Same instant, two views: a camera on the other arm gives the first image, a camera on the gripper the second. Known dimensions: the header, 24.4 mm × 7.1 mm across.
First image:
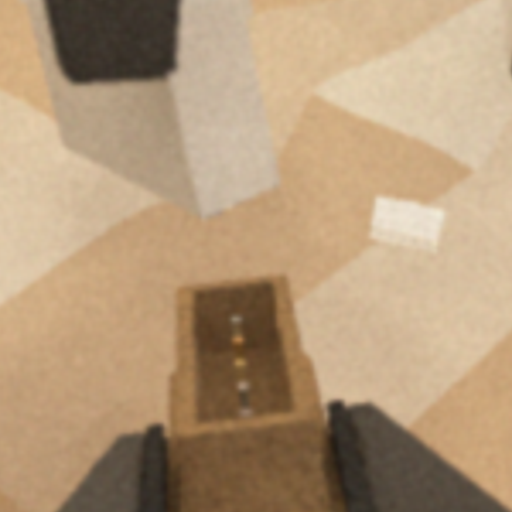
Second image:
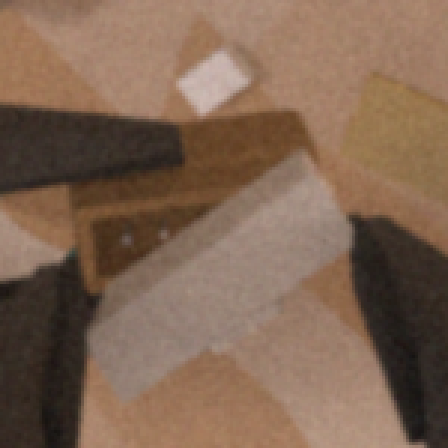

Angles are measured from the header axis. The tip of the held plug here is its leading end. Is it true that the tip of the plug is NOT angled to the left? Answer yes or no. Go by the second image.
yes
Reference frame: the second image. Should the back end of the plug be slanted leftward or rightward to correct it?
It should be slanted rightward.
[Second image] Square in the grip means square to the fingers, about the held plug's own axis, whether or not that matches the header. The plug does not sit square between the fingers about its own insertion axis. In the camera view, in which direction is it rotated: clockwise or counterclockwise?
Counterclockwise
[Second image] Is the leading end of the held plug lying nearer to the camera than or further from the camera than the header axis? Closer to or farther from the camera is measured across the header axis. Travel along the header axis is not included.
Nearer
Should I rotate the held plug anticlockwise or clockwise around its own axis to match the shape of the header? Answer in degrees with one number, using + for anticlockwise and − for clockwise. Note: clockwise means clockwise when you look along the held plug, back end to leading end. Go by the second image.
-28
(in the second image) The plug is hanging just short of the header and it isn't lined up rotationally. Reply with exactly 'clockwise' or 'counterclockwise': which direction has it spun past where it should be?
counterclockwise
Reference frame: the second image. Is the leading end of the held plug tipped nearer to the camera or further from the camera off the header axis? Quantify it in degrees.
6° further
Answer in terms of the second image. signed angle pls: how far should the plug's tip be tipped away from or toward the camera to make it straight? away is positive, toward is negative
-6°
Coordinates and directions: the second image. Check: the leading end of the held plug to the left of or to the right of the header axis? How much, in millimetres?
2.3 mm right
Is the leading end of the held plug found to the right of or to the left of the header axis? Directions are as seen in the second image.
Right
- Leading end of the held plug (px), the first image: (164, 167)
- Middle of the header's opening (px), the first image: (238, 344)
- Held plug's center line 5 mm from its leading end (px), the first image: (150, 108)
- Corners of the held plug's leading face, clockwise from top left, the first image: (63, 149), (133, 122), (281, 187), (202, 222)
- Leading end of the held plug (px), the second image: (223, 242)
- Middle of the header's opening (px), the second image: (201, 234)
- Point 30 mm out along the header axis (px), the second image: (213, 357)
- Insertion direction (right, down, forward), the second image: [-0.09, -0.11, 0.99]
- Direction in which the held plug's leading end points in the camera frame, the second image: [-0.01, -0.01, 1.00]
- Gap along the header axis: 14.5 mm
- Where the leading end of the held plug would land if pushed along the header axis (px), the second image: (216, 194)
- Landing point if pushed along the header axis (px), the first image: (183, 339)
